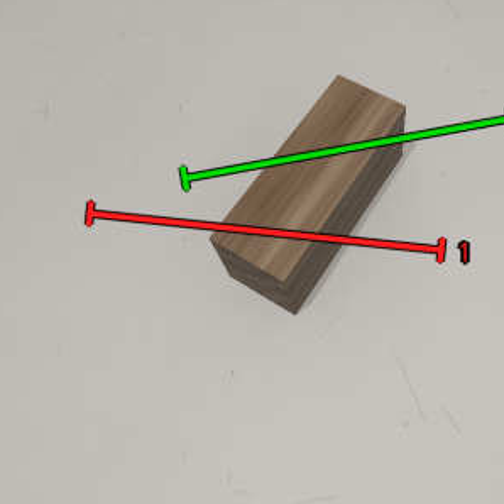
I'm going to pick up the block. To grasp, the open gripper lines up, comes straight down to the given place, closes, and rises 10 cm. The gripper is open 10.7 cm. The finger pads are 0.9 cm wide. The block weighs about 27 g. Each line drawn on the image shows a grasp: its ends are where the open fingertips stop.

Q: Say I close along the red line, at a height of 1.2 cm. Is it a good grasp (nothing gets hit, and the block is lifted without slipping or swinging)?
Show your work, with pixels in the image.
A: Open fingertips: (89, 213) and (441, 250)
Way in: clear.
The fingers overlap it by 1.7 cm from their tips.
Width at the pads: 3.1 cm
Once gripped, the pads press on it about 10° from head-on.
Weight: about 27 g
Center of mass: (317, 191), 1.5 cm horizontally from the middle of where it's gripped
The pads can hold that.
Answer: Yes
